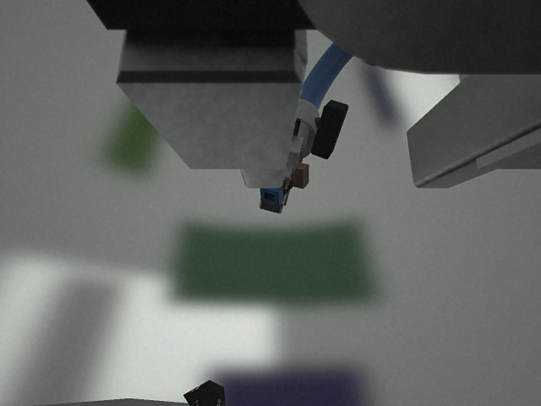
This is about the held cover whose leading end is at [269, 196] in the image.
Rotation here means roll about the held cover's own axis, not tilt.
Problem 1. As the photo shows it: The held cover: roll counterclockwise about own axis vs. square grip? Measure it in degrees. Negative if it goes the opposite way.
16

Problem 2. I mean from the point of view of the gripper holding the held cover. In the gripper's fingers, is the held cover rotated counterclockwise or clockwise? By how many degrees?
Clockwise, 16°

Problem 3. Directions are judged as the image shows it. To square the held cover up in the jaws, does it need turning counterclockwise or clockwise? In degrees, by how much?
Clockwise, 16°

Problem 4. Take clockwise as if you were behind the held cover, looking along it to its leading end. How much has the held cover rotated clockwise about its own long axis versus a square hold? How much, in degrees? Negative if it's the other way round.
16
